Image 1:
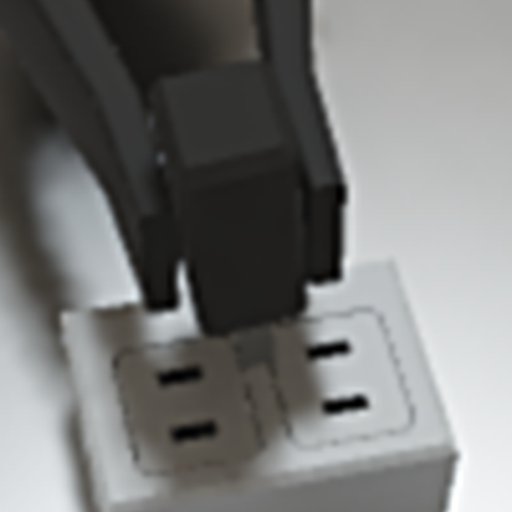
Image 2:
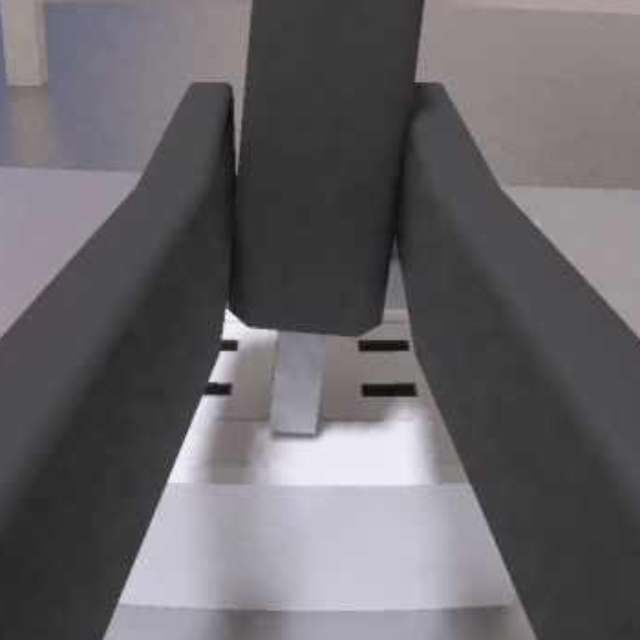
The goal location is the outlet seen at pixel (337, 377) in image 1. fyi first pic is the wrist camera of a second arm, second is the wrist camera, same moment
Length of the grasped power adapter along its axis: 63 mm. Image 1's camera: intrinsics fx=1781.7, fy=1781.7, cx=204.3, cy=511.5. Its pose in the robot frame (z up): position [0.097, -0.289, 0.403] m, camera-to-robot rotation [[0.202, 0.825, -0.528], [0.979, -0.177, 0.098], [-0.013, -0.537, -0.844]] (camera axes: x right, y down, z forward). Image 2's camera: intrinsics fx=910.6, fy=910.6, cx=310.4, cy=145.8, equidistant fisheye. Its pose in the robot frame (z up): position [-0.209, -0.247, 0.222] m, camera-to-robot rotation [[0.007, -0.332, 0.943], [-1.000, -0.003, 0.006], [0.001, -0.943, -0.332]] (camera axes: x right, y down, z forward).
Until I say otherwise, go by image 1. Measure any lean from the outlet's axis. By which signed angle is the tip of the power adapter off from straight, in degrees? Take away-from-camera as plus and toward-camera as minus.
+5.6°
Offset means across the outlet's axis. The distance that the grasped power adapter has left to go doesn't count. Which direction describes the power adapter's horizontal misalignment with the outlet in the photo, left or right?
Left
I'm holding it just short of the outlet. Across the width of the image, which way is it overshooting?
To the left.
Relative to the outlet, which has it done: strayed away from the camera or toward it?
away
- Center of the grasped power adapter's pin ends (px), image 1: (250, 334)
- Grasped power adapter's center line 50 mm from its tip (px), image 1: (227, 164)
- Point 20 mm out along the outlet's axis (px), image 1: (342, 307)
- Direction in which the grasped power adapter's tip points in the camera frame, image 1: [0.09, 0.45, 0.89]
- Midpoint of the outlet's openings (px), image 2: (208, 366)
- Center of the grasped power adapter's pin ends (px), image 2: (292, 407)
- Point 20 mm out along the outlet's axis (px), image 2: (201, 252)
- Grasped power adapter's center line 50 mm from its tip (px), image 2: (329, 63)
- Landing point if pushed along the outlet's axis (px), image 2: (292, 412)
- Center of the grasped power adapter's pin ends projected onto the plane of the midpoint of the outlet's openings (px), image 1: (250, 337)
